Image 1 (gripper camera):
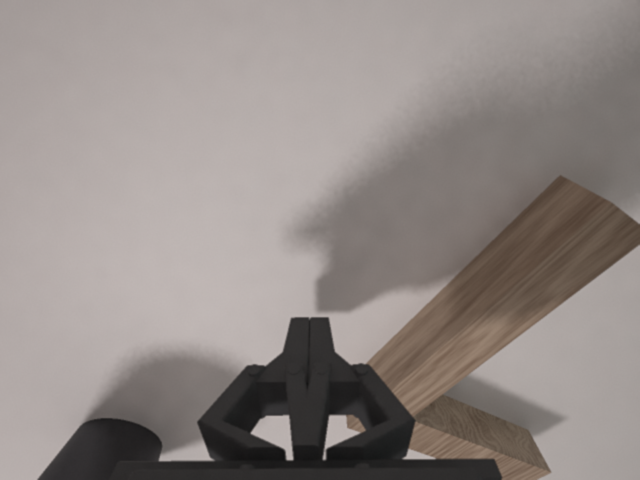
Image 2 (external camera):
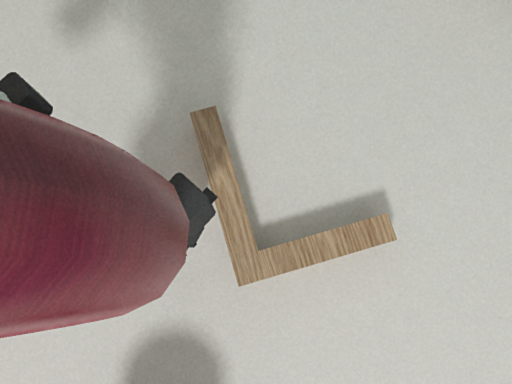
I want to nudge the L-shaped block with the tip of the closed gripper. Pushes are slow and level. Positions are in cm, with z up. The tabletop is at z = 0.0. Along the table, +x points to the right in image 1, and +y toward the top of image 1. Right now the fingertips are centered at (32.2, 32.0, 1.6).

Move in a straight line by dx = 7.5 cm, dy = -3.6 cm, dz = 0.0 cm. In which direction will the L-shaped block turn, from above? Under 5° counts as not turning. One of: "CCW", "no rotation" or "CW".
no rotation

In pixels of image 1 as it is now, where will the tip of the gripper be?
(452, 380)
